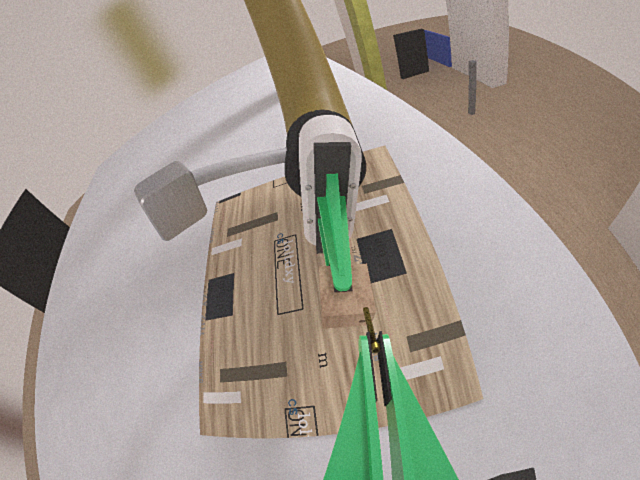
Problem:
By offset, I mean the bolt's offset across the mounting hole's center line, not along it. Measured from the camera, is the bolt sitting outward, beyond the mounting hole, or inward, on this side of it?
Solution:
Inward
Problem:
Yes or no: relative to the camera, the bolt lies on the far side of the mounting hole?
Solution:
No
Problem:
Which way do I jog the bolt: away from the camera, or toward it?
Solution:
away
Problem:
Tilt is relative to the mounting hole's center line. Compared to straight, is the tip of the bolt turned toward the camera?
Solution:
No
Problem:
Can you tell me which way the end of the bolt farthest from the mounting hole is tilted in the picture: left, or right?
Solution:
Right
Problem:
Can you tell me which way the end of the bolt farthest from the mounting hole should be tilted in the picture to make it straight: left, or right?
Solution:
Left
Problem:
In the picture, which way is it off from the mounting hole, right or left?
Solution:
right
